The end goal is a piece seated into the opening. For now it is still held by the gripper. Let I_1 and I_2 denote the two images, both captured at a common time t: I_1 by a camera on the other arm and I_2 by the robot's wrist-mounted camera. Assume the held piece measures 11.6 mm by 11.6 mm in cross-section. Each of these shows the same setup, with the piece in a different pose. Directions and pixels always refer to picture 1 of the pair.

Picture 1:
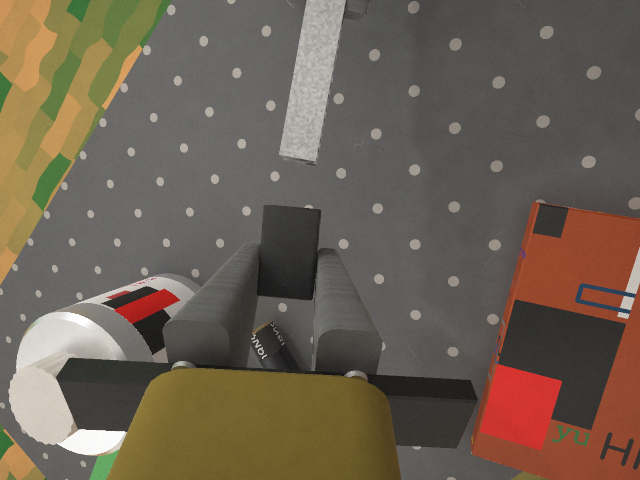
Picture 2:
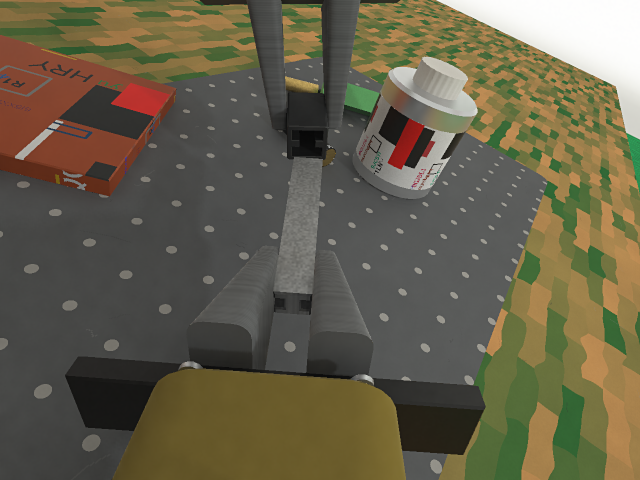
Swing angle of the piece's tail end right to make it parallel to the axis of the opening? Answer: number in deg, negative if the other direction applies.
-6
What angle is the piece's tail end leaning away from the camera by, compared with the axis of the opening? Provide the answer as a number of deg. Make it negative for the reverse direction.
0
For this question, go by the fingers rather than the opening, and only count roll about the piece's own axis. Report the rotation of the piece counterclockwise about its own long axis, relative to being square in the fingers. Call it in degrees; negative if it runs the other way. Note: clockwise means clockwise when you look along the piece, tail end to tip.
0
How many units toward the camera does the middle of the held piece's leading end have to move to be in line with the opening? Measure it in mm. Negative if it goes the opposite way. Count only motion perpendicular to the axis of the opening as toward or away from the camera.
2
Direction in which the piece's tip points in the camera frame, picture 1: [-0.19, 0.98, 0.09]

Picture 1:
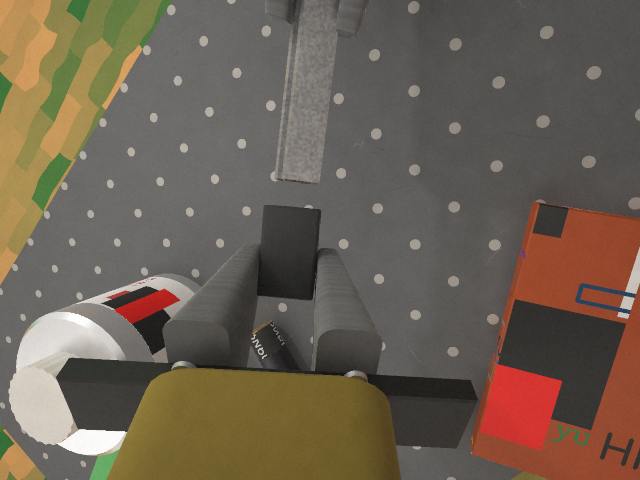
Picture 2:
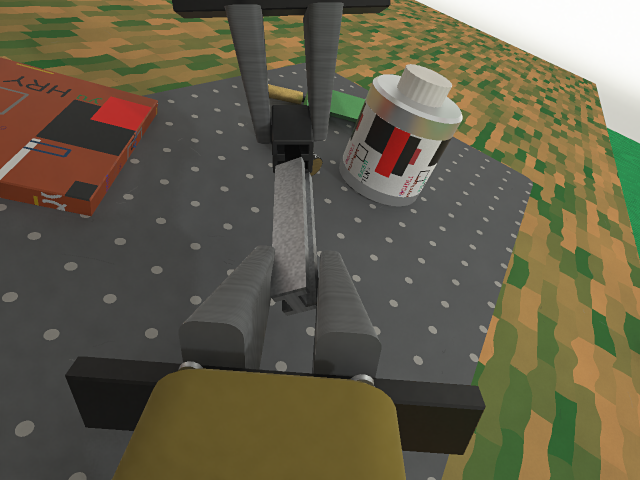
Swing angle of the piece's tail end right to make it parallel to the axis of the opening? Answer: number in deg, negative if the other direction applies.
-2
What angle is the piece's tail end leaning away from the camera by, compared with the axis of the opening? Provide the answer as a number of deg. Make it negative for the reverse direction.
-2
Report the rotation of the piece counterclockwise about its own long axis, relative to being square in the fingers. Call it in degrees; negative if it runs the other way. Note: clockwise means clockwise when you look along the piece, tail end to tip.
24
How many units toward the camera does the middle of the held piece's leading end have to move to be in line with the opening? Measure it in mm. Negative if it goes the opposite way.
1
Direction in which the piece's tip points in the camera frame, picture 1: [-0.12, 0.98, 0.12]

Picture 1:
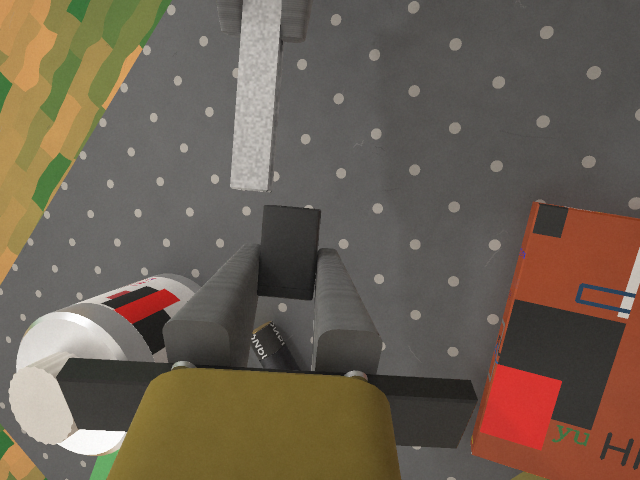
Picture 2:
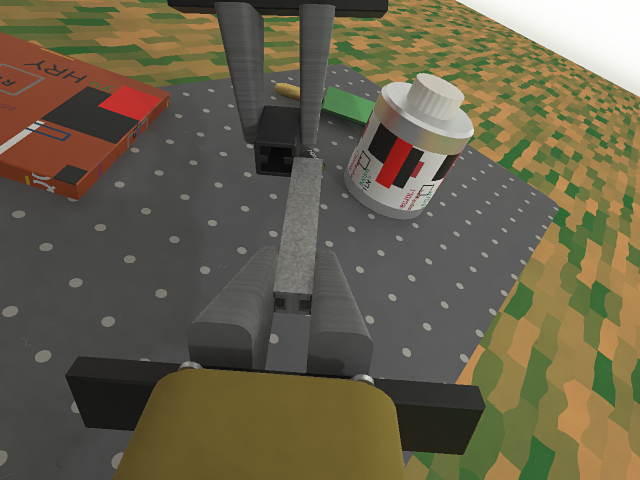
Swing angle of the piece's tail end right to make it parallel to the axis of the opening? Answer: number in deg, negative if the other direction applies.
0
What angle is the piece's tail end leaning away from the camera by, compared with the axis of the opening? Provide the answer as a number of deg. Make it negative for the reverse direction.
0
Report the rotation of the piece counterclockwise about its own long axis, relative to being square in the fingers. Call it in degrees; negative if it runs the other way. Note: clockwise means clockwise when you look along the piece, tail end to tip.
0
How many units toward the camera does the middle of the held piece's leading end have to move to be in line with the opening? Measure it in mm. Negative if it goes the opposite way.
2
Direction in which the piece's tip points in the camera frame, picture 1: [-0.09, 0.99, 0.09]

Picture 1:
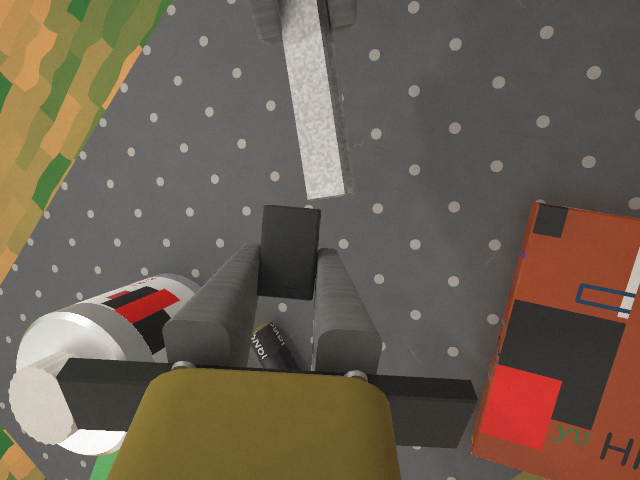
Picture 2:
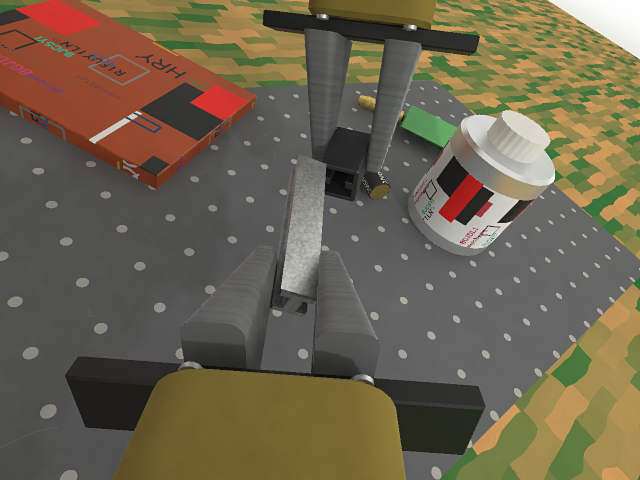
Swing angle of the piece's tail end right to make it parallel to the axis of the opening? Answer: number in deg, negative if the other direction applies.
14
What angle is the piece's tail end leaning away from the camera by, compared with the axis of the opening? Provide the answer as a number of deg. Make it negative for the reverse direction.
-1
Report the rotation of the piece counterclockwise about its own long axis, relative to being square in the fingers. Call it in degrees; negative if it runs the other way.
-20
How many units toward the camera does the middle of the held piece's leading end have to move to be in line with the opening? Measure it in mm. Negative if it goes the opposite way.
-8
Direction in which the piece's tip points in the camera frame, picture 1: [0.15, 0.98, 0.10]

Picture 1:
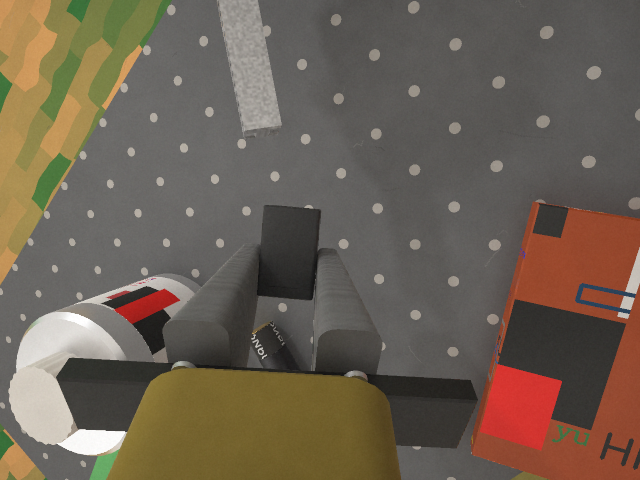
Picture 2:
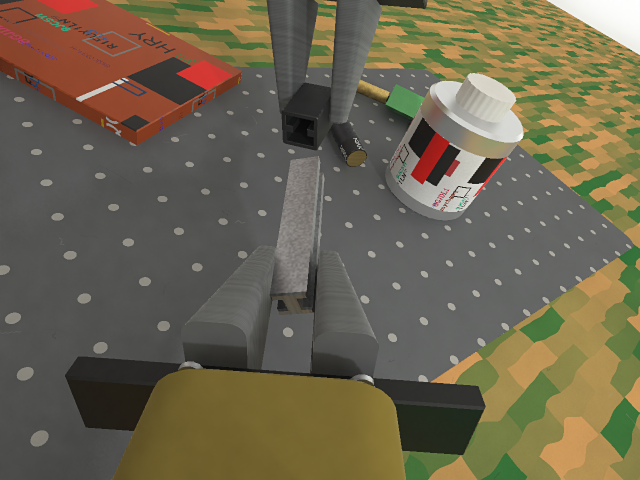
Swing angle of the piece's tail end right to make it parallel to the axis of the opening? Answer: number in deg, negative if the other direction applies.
16
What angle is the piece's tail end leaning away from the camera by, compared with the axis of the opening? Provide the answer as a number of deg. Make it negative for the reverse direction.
3
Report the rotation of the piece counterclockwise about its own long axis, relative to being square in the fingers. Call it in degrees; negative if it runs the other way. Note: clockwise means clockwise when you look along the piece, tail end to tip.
15
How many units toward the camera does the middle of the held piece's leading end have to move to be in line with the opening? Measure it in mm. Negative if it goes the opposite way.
3
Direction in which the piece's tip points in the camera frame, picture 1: [0.19, 0.98, 0.07]
